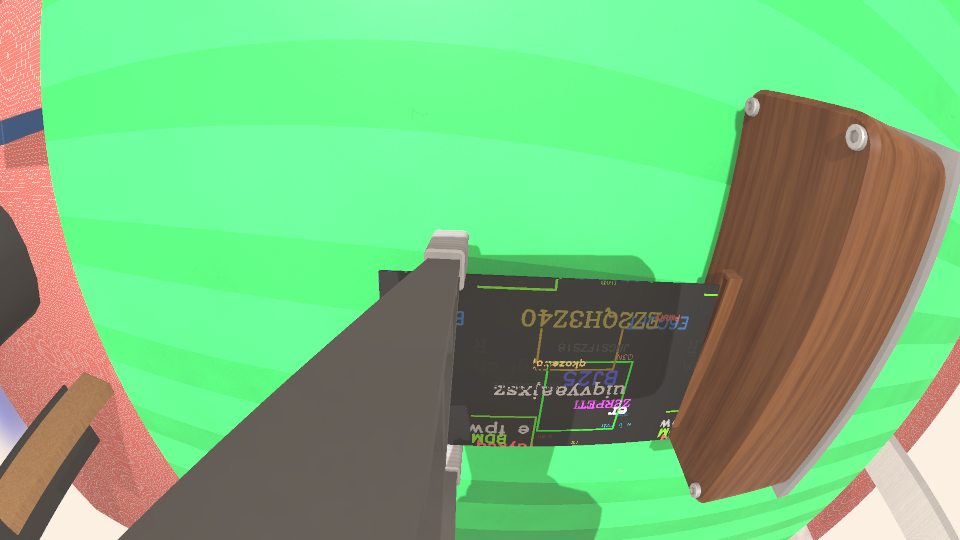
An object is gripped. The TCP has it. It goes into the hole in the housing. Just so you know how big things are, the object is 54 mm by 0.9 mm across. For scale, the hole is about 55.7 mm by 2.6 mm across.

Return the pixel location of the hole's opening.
(694, 358)

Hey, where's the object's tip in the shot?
(693, 370)

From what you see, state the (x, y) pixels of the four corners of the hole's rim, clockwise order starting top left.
(723, 275), (727, 280), (667, 423), (665, 417)

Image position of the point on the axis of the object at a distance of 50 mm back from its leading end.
(524, 373)

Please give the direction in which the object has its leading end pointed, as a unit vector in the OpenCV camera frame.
[1.00, 0.04, 0.02]

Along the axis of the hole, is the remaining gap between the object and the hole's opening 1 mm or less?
No

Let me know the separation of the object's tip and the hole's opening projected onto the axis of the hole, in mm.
3 mm

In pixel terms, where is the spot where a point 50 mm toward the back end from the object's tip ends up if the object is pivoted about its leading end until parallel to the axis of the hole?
(523, 375)

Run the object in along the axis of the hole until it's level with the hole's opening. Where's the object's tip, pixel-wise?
(702, 370)

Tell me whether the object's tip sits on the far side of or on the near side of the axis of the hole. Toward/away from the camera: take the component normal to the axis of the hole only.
Near side

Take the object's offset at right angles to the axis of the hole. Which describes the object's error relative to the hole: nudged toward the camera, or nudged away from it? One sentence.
It's nudged toward the camera.

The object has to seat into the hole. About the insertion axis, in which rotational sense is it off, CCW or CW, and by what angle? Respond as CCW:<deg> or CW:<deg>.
CCW:7

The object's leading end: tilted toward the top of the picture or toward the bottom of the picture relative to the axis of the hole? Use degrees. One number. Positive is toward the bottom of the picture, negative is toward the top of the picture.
0

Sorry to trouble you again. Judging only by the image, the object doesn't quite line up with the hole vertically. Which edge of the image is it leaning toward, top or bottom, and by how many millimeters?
Bottom, 4 mm

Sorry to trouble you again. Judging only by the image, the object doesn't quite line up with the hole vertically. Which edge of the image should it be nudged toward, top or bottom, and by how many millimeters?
Top, 4 mm

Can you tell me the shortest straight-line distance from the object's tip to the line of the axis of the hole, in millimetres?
5 mm
